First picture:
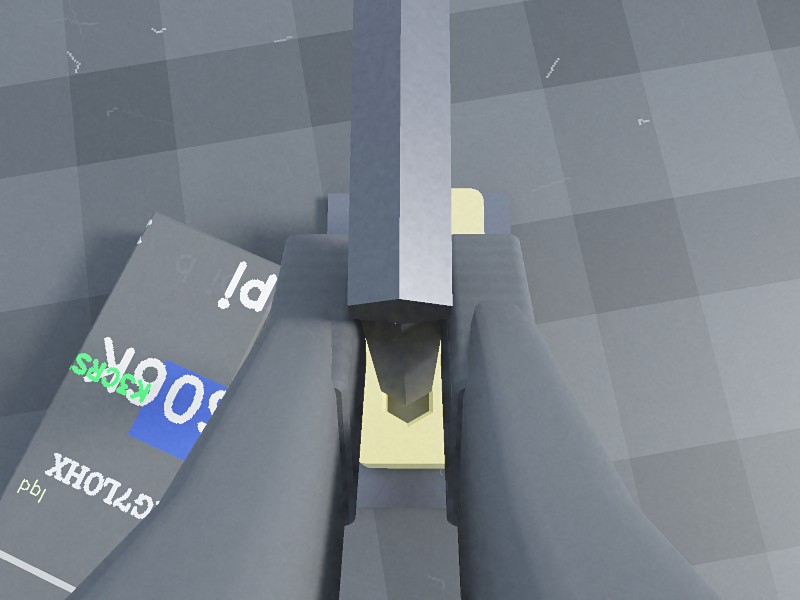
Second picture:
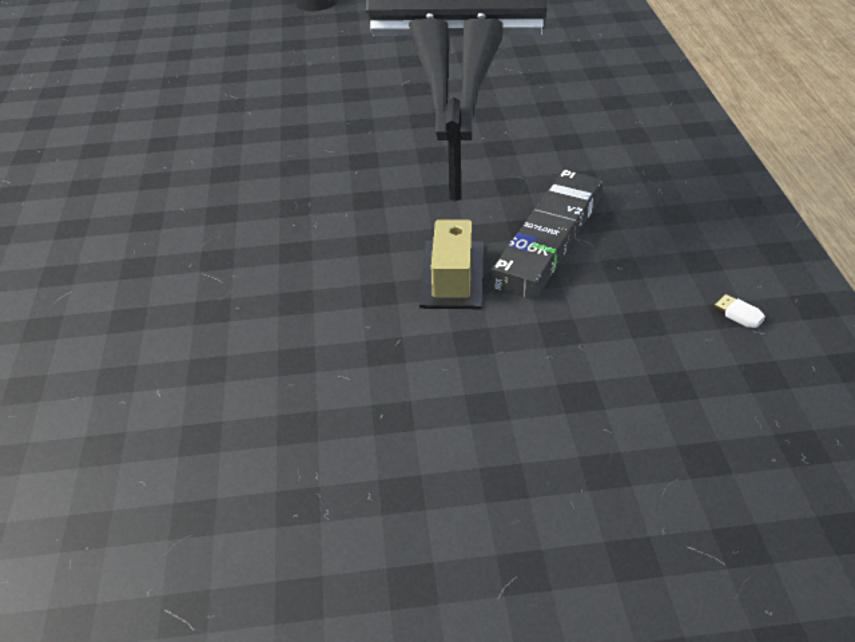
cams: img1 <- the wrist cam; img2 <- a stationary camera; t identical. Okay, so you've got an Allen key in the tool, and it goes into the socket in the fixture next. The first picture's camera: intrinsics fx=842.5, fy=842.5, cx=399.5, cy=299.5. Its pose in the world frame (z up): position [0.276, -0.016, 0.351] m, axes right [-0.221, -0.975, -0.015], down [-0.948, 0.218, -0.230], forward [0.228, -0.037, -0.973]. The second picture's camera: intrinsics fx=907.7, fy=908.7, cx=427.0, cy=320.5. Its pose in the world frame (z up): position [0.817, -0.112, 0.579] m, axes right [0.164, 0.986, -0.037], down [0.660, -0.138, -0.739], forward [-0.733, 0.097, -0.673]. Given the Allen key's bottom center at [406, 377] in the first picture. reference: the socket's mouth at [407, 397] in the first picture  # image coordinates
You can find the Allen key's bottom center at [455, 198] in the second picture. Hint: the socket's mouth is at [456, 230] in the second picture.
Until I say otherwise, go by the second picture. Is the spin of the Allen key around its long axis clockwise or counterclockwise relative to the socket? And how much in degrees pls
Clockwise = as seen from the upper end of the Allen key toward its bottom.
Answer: 0.0°
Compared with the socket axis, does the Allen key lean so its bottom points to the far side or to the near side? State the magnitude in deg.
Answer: 0.1° to the far side
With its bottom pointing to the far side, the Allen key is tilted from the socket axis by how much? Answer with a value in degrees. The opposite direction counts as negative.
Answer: 0.1
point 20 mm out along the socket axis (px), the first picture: [406, 384]
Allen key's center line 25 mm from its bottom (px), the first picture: [405, 351]
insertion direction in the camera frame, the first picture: [0.01, 0.23, 0.97]
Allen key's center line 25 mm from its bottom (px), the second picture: [454, 167]
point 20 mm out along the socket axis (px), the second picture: [455, 207]
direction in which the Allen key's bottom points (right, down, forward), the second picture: [0.04, 0.74, 0.67]
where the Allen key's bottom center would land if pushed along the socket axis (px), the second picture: [456, 230]
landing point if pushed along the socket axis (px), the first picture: [407, 397]
